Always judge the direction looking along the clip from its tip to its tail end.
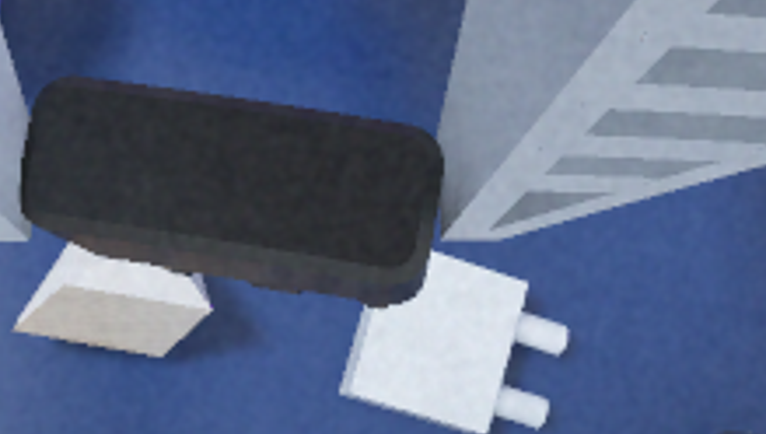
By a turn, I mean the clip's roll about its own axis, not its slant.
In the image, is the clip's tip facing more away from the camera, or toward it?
away
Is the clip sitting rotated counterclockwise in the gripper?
yes
